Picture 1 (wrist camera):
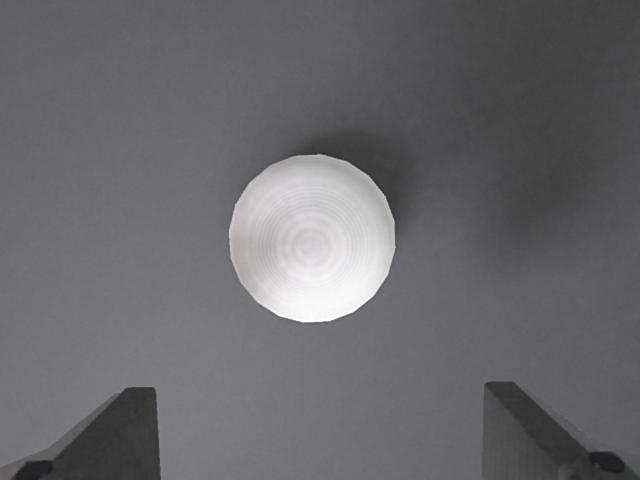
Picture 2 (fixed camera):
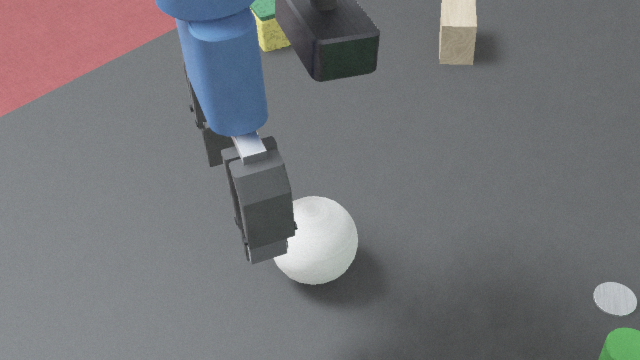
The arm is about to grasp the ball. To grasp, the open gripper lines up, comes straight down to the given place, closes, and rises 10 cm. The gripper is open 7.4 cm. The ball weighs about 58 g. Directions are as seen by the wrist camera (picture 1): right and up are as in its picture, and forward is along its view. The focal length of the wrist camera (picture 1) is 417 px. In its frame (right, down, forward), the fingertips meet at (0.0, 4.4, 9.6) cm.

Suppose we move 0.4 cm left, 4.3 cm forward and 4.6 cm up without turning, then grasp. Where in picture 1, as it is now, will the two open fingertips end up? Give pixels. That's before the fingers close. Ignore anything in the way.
(198, 236) and (421, 233)

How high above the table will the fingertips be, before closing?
3.4 cm

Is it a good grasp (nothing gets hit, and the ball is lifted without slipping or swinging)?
Yes

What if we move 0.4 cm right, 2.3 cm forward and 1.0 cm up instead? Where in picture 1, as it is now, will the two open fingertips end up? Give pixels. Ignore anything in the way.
(205, 362) and (464, 358)

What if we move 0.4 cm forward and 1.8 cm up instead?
(165, 354) and (475, 349)

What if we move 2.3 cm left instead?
(59, 435) and (382, 430)
